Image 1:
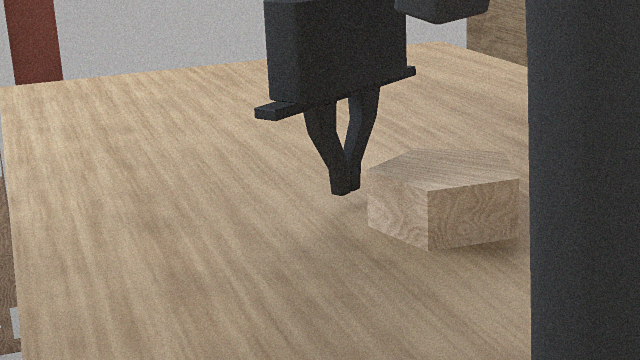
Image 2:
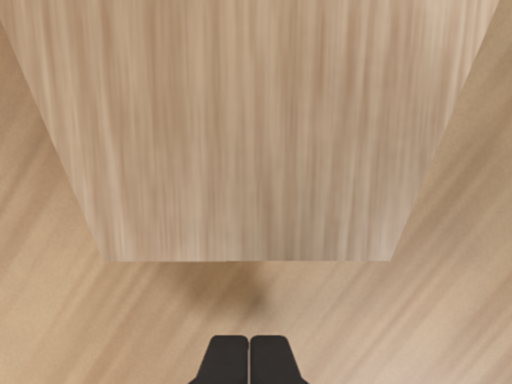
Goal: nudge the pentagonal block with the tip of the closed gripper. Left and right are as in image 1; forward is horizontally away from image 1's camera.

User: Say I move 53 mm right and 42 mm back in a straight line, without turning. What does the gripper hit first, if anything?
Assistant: The pentagonal block
